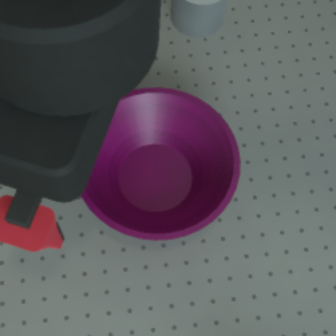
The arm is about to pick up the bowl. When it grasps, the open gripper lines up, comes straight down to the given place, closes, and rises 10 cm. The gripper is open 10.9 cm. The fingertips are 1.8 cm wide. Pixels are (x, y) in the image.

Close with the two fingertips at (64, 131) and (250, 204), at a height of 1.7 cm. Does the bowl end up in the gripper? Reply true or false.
true
